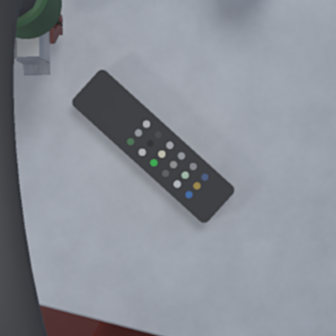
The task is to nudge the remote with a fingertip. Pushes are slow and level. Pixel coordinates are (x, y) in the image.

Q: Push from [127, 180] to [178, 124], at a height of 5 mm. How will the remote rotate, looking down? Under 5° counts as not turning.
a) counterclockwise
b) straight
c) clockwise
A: a
